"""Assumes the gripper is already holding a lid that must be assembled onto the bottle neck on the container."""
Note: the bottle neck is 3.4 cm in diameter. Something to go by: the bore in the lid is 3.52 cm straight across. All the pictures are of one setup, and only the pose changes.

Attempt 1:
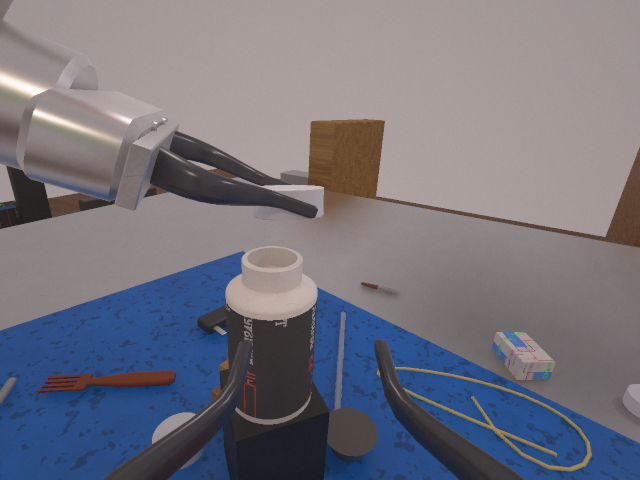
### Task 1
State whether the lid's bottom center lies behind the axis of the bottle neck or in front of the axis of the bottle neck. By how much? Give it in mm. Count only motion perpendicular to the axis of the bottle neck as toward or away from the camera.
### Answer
behind, 1 mm

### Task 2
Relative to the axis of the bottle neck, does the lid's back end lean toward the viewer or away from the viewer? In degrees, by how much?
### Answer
away, 9°

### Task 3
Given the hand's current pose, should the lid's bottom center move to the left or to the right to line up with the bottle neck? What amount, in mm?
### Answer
left, 8 mm

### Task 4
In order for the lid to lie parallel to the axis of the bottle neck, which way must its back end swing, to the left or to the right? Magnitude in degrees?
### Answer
right, 2°

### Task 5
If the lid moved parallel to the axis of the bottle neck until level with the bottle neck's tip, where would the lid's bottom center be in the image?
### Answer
(286, 256)

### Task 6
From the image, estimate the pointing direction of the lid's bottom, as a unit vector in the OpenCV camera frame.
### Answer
[0.00, 0.98, 0.22]

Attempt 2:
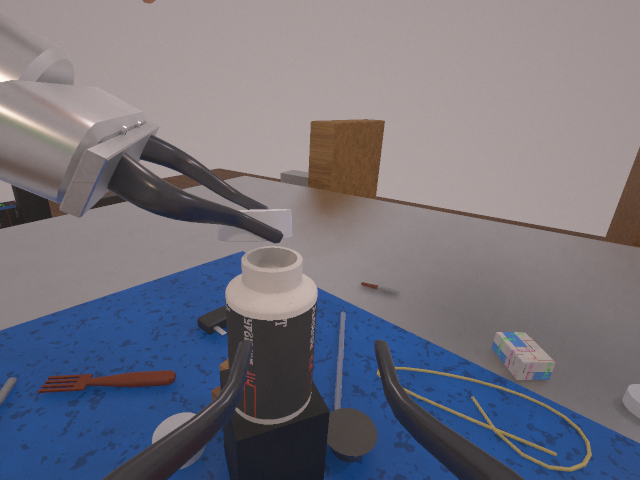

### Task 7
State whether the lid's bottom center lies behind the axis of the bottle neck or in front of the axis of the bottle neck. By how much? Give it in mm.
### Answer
in front, 5 mm

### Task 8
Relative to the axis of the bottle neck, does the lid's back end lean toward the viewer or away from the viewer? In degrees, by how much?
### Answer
away, 15°

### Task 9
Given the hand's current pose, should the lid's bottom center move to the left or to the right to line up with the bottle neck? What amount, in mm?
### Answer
right, 9 mm

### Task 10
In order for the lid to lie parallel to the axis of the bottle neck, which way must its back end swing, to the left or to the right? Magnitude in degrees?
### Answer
right, 2°

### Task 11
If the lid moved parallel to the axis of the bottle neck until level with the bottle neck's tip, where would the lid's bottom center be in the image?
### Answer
(256, 261)

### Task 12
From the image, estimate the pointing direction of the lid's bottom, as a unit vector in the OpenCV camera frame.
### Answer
[0.02, 0.99, 0.11]

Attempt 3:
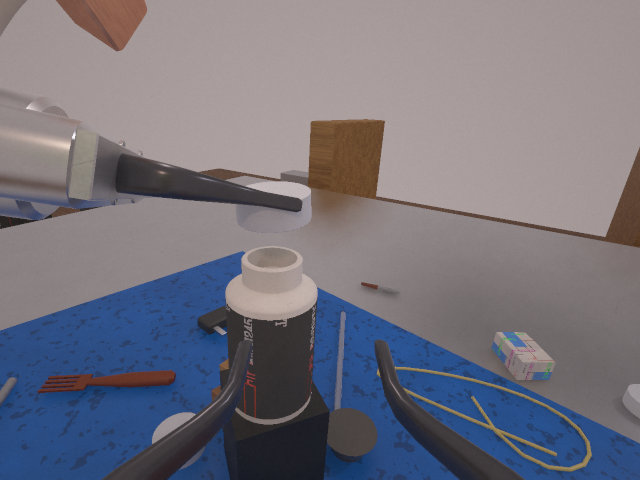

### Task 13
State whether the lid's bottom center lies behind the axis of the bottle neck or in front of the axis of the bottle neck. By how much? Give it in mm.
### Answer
in front, 4 mm

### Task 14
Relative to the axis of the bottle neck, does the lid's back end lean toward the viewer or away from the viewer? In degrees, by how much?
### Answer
toward, 3°

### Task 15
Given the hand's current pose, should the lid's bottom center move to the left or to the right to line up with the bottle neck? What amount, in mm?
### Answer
left, 1 mm

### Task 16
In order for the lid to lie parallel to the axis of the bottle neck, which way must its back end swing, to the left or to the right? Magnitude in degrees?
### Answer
right, 4°

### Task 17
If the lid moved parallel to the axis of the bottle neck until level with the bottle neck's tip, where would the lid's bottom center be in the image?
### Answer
(274, 260)

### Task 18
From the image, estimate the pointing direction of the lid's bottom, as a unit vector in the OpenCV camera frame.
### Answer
[0.01, 0.91, 0.42]

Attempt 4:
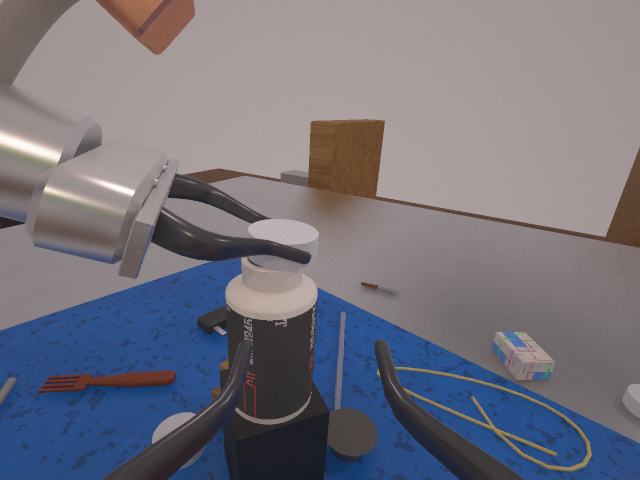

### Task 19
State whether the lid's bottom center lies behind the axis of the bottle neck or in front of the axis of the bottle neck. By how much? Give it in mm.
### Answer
behind, 1 mm

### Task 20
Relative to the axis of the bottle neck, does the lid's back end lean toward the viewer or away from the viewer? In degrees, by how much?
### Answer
toward, 1°

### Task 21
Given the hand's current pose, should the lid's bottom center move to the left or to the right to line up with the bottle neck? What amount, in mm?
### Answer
left, 5 mm

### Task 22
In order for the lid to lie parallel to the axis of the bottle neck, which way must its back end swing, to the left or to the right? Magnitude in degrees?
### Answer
left, 3°

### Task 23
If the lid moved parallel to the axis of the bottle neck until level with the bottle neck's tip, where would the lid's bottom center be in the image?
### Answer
(281, 257)

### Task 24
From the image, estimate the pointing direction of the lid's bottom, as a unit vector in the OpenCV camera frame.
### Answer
[-0.10, 0.92, 0.37]

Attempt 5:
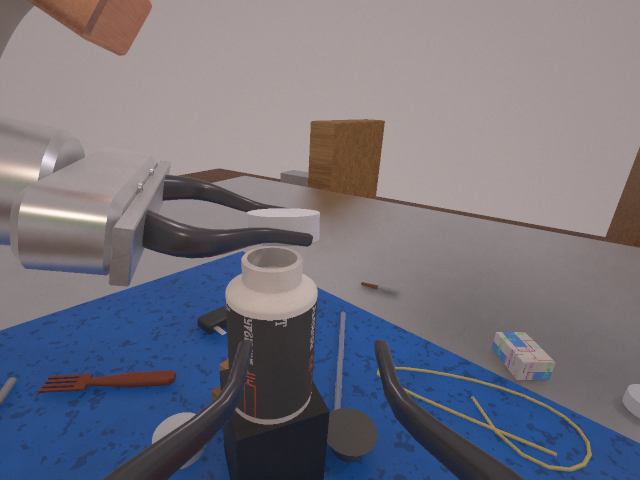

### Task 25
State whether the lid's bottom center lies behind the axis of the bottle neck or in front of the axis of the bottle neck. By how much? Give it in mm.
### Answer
in front, 3 mm

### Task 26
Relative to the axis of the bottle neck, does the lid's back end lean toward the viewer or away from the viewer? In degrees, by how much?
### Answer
away, 10°

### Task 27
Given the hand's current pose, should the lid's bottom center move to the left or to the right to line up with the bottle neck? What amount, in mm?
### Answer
left, 6 mm

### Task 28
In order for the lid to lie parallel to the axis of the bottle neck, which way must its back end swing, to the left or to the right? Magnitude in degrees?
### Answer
right, 2°

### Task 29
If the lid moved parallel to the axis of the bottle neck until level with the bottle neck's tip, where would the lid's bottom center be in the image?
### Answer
(283, 259)

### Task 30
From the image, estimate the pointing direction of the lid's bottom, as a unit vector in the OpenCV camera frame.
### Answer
[-0.01, 0.98, 0.19]

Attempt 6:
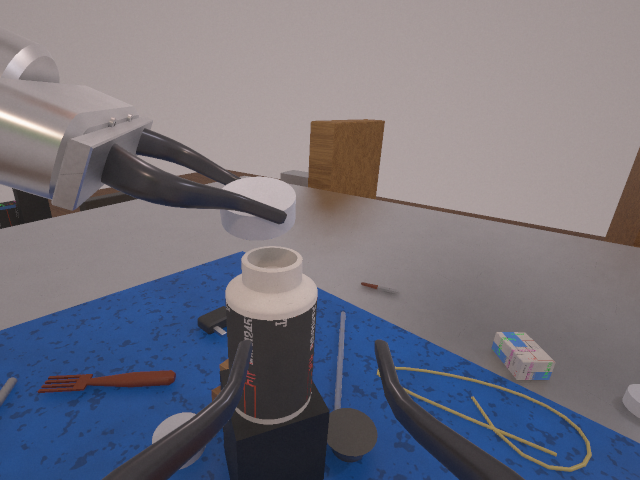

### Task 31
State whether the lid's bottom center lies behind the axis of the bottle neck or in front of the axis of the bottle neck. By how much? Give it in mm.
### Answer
in front, 1 mm

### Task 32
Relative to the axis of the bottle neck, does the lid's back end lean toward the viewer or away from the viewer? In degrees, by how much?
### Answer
toward, 16°

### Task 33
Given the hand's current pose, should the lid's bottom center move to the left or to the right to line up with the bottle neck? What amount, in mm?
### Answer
right, 7 mm

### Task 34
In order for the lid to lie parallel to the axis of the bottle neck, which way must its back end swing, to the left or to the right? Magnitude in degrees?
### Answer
right, 2°

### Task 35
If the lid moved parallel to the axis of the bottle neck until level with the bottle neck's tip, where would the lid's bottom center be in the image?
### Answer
(259, 258)

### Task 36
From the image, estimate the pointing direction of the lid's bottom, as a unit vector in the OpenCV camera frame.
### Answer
[-0.05, 0.79, 0.61]
